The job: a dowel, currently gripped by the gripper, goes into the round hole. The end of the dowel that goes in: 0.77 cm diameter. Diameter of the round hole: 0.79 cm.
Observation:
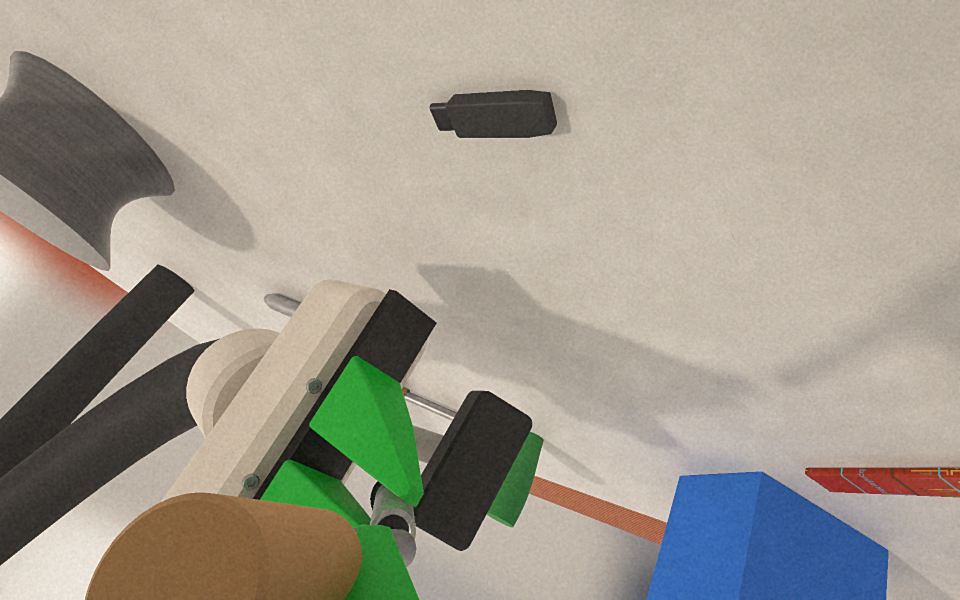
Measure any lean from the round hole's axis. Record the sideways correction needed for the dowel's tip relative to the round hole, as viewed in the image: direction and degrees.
Left, 10°
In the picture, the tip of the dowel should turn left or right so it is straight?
left
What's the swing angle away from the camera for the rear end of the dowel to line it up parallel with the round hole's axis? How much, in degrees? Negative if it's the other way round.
+16
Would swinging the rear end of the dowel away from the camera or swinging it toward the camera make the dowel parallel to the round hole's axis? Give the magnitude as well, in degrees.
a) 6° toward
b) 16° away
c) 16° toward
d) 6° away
b
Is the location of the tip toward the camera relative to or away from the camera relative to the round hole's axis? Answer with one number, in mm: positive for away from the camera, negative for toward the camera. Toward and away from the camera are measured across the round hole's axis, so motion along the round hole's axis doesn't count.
0
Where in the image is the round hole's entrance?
[392, 532]
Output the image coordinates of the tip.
[398, 549]
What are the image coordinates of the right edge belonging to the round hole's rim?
[409, 531]
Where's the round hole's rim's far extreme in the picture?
[392, 550]
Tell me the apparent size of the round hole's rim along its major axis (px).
37 px
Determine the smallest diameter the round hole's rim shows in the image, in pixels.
33 px
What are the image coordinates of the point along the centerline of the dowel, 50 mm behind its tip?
[322, 563]
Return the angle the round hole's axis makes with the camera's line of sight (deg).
16°
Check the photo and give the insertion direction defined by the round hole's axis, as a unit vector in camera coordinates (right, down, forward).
[-0.17, 0.17, 0.97]
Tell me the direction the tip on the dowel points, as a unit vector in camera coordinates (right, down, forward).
[0.02, 0.43, 0.90]
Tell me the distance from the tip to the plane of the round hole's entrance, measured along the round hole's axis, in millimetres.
12 mm
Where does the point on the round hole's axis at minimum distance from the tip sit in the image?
[391, 550]
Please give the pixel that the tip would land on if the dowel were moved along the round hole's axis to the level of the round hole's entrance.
[398, 532]
